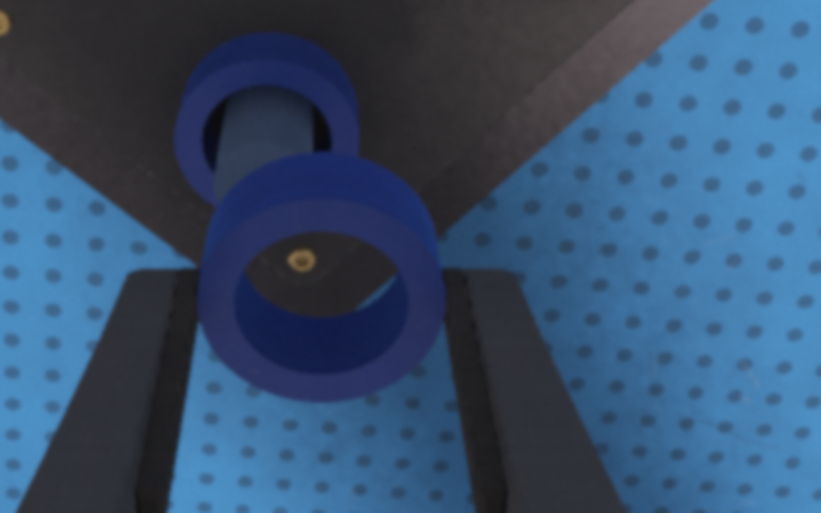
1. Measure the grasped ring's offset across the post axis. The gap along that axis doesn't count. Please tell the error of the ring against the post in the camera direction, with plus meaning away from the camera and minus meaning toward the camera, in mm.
-3.9 mm
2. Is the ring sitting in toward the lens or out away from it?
in
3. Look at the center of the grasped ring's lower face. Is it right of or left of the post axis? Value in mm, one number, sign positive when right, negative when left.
7.9
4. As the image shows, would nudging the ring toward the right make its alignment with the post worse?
Yes
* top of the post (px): (262, 184)
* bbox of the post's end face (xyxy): [213, 141, 311, 226]
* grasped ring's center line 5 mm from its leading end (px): (321, 277)
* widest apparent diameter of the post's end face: 98 px
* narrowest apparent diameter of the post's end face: 84 px
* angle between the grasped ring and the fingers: 0°
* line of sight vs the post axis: 33°
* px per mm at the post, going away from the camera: 6.2
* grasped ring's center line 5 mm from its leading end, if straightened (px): (321, 277)
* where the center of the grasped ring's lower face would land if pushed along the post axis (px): (321, 162)
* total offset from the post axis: 8.8 mm
